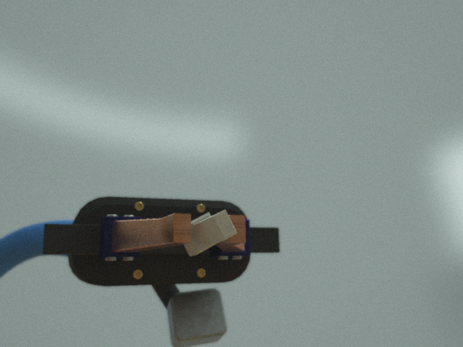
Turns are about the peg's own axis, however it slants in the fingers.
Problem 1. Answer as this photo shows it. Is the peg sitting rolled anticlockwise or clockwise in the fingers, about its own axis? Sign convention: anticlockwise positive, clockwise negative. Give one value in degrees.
27
